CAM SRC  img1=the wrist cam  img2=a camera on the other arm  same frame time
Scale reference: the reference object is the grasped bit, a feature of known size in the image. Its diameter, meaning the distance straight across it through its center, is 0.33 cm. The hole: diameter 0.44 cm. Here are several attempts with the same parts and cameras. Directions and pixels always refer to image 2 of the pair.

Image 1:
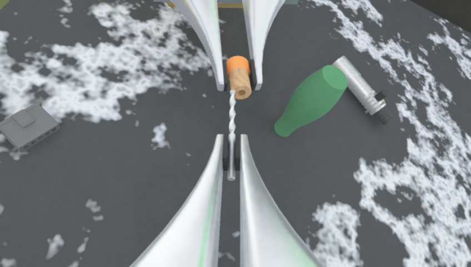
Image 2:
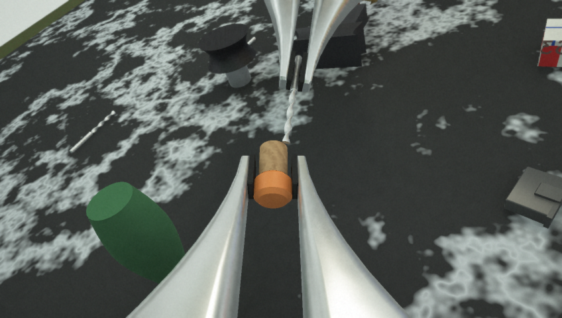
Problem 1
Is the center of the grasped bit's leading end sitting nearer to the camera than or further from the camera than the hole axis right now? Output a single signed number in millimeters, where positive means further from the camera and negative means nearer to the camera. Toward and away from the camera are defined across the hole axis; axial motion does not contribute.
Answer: -2.5
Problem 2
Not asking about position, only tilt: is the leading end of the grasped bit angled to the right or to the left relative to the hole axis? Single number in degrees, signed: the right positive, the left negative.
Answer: -7
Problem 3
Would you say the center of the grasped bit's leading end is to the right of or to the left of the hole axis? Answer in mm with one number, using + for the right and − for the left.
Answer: 5.0
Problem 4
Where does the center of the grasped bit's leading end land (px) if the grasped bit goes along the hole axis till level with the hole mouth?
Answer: [286, 144]

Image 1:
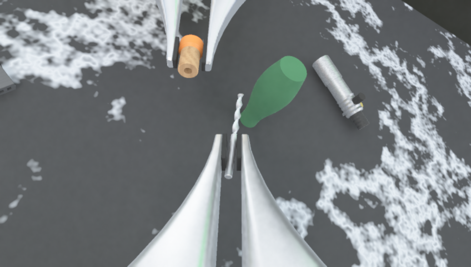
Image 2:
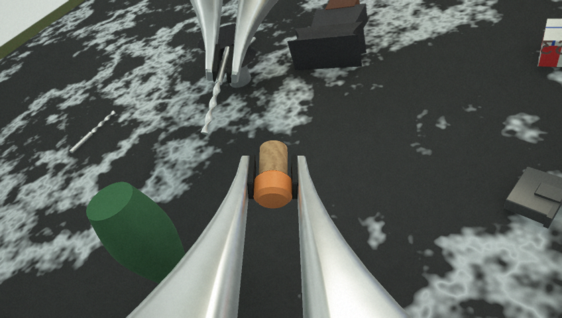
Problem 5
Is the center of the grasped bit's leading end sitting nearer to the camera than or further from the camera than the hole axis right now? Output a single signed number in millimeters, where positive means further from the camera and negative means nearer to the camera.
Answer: 7.8
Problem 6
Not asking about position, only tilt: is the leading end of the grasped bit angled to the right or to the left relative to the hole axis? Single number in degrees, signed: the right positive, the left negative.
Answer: -6
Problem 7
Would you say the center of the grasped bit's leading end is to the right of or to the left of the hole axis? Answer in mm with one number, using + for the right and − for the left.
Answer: -28.4
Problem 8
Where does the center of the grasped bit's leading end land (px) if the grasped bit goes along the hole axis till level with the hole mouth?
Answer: [201, 153]

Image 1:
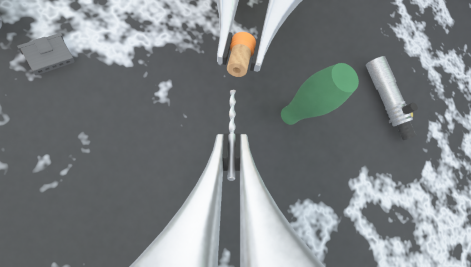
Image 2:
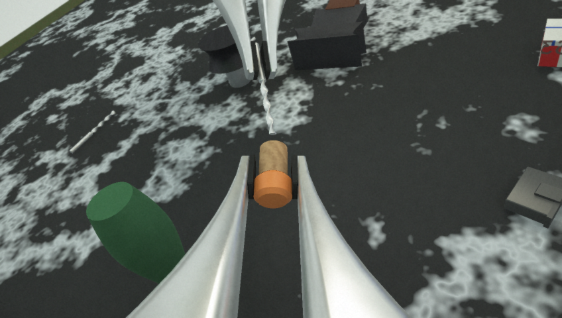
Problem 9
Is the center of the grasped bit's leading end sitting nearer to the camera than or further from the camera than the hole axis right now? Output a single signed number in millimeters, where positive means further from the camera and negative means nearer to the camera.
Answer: 4.2
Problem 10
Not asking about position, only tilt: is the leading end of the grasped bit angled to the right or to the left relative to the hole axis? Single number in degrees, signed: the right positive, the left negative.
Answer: 10
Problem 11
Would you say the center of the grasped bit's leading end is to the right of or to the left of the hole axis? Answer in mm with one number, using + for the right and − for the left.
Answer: -0.5
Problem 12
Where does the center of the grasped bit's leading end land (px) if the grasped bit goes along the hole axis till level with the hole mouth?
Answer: [272, 154]
